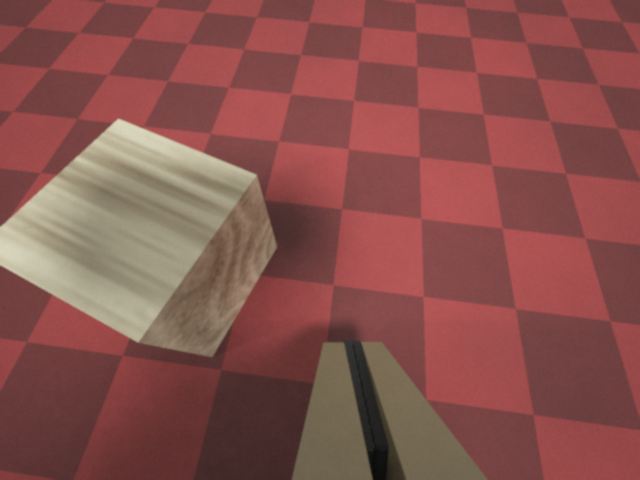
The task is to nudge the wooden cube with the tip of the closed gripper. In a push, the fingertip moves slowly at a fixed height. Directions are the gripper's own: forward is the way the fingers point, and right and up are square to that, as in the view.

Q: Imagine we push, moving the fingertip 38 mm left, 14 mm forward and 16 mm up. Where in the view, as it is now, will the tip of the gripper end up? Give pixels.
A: [220, 282]

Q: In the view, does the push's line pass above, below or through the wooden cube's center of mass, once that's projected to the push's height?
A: Through it

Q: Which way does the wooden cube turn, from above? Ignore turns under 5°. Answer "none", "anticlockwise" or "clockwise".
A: none
